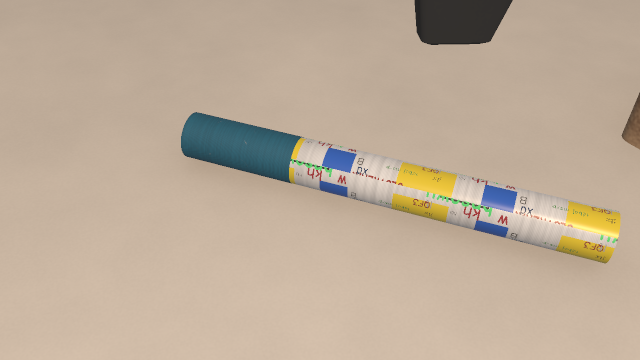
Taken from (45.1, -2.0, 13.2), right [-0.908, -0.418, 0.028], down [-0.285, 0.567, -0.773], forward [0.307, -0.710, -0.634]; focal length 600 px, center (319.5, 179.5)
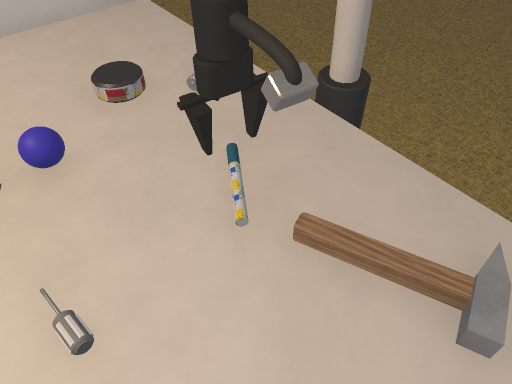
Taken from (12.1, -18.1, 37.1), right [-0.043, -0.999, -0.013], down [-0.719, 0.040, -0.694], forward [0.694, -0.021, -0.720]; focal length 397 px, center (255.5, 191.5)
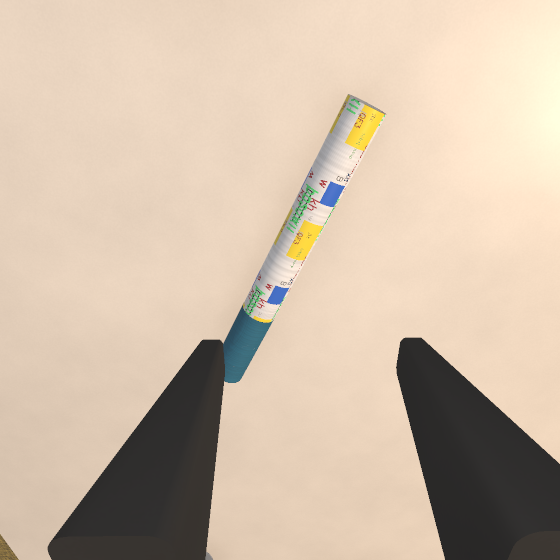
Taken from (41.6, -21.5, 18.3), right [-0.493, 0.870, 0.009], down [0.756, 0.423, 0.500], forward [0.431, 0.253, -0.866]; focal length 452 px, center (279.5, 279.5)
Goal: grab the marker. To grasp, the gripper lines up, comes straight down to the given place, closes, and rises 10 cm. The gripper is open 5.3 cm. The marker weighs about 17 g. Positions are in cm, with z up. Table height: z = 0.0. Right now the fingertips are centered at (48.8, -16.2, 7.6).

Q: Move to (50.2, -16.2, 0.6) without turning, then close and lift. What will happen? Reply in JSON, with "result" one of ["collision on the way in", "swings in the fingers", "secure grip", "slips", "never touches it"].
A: {"result": "secure grip"}

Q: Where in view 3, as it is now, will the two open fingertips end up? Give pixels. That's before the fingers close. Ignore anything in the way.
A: (226, 277) and (343, 276)

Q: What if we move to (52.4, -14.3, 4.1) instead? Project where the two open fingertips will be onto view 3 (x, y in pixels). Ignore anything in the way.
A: (236, 379) and (364, 377)

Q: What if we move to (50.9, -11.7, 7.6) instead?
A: (315, 447) and (466, 445)

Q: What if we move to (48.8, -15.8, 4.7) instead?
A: (243, 310) and (390, 308)

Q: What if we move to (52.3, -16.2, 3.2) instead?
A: (198, 345) and (323, 343)
